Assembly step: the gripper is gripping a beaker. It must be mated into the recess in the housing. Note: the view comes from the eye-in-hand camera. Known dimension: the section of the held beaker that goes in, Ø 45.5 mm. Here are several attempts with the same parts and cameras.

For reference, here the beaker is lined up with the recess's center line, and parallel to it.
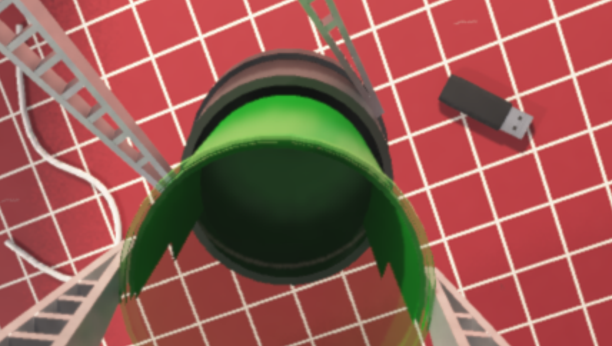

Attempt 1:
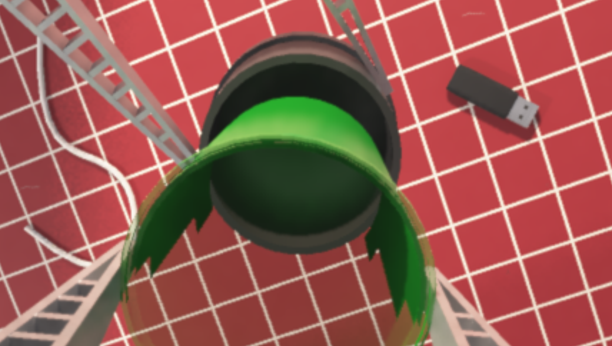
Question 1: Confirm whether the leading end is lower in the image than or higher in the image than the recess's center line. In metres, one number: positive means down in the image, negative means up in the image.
+0.0037

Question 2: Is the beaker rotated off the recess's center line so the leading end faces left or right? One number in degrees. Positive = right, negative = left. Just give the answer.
+1

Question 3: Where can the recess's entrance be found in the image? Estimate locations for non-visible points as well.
(299, 158)

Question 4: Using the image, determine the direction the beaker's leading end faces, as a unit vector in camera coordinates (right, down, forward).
[0.06, -0.39, 0.92]

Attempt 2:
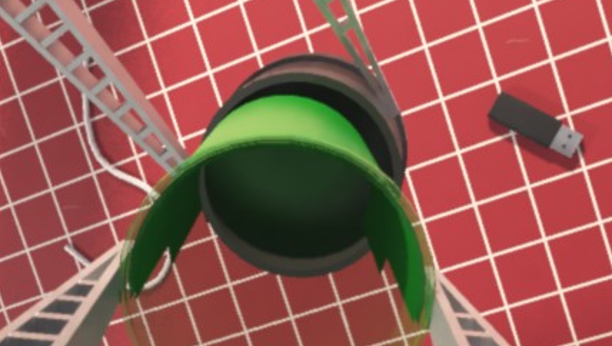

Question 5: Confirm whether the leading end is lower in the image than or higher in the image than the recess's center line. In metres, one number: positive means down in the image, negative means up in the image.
-0.0002

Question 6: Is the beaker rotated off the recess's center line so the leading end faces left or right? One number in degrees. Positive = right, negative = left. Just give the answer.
-6

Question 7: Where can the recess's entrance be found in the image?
(297, 179)

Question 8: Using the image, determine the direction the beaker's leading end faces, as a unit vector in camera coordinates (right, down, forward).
[0.02, -0.40, 0.92]

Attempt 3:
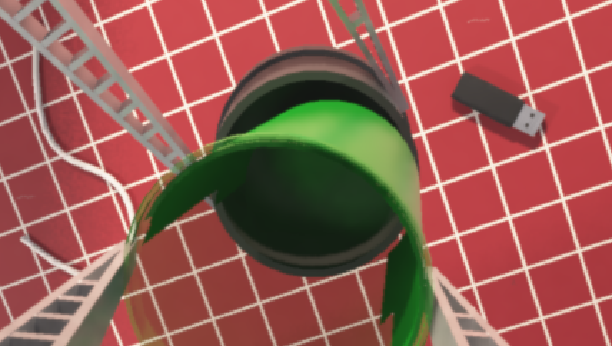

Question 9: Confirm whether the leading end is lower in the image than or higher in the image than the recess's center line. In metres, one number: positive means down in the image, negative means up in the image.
+0.0015

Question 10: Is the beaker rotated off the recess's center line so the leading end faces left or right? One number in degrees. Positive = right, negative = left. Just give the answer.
+9

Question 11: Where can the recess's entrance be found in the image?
(314, 178)

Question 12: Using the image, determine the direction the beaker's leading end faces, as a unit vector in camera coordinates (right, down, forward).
[0.18, -0.38, 0.91]

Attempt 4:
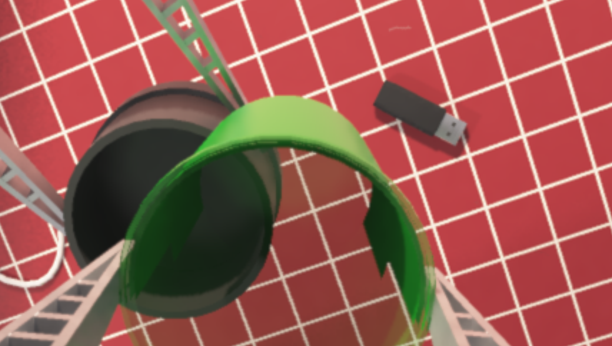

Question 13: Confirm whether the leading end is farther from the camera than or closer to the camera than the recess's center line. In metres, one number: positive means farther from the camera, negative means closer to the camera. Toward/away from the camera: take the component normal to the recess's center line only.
-0.0181

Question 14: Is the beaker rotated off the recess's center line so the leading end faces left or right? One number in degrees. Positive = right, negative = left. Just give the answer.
+1

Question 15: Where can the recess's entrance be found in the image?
(168, 223)

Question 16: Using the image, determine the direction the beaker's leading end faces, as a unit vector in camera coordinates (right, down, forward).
[0.02, -0.40, 0.92]

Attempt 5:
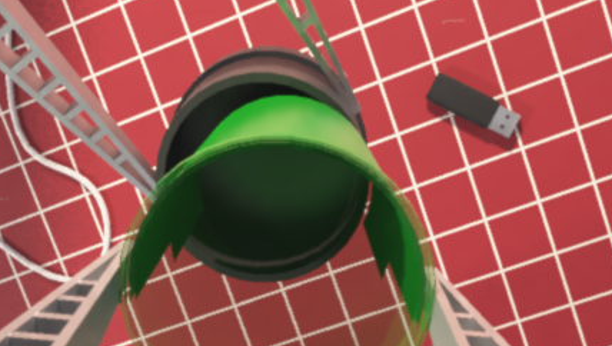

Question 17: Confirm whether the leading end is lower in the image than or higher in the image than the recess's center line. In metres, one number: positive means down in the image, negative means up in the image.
+0.0006

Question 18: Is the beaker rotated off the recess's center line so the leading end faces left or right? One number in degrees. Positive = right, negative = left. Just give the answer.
0

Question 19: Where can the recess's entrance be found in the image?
(262, 182)

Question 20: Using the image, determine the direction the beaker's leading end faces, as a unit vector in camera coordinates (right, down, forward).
[0.02, -0.40, 0.92]

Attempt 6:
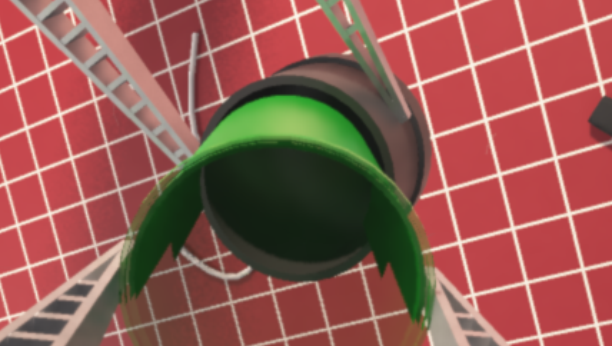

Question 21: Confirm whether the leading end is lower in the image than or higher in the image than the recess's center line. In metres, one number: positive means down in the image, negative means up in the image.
-0.0007

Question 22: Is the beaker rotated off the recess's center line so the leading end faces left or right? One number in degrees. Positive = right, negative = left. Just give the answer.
-17

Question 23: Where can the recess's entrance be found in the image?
(292, 182)

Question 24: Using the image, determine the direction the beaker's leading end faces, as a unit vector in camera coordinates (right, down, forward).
[0.02, -0.40, 0.92]

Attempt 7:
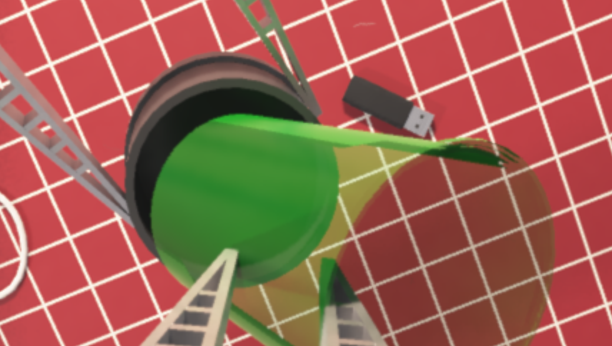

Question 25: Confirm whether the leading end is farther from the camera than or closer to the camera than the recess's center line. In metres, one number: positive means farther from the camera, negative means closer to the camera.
+0.0022

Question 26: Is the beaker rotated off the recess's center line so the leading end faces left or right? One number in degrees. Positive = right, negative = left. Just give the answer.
-26

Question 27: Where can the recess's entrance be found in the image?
(233, 188)

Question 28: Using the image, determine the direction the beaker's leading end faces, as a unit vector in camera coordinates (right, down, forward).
[-0.56, -0.31, 0.77]
